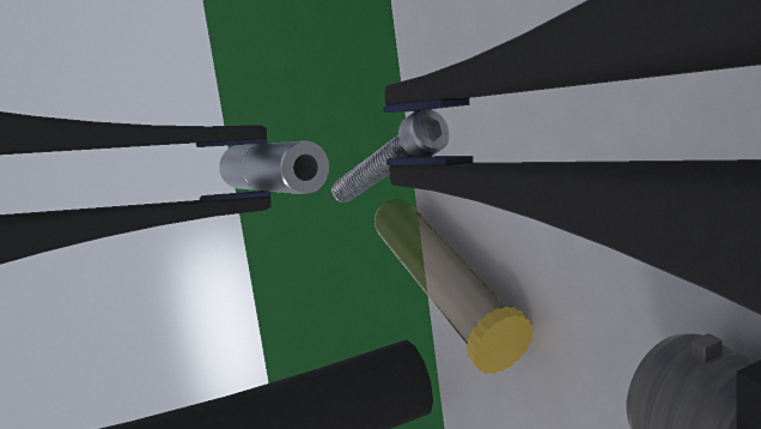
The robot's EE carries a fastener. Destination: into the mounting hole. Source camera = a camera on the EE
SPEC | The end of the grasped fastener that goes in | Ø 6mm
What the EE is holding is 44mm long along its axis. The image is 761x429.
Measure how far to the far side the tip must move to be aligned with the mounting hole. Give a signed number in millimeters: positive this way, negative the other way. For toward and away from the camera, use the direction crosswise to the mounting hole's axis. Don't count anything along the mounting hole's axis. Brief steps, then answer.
Tip at (342, 191), mounting hole at (305, 167)
Gap along the axis ≈ 19.7 mm
Pushed straight in, it lands at (307, 189)
Its miss has a component of 2.7 px to the far side
Scale that way ≈ 3.41 px/mm
Offset = 2.7 / 3.41 = 0.8 mm
=> -0.8

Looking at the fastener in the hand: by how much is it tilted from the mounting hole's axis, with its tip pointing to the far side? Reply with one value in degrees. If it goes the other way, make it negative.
4

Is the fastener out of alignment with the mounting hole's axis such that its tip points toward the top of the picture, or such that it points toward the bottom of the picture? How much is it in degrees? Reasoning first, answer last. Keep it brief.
Tip at (342, 191)
30 mm back along its center line: (398, 151)
If it were straight, that would be at (409, 196)
The difference has a component of 44.4 px toward the top of the picture
At about 4.76 px/mm, that's 44.4 / 4.76 = 9.3 mm
Its back end leans asin(9.3 / 30) = 18° that way, so its tip points toward the bottom of the picture
=> 18° down

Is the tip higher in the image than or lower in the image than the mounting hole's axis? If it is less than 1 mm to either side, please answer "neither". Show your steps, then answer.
Tip at (342, 191), mounting hole at (305, 167)
Gap along the axis ≈ 19.7 mm
Pushed straight in, it lands at (307, 189)
Its miss has a component of 21.4 px toward the bottom of the picture
Scale that way ≈ 3.73 px/mm
Offset = 21.4 / 3.73 = 5.7 mm
=> lower

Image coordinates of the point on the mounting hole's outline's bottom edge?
(305, 180)

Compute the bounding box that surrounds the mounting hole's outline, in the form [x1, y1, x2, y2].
[293, 154, 317, 180]

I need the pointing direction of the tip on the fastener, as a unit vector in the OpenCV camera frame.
[-0.49, 0.35, 0.80]

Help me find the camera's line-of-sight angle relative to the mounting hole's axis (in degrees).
25
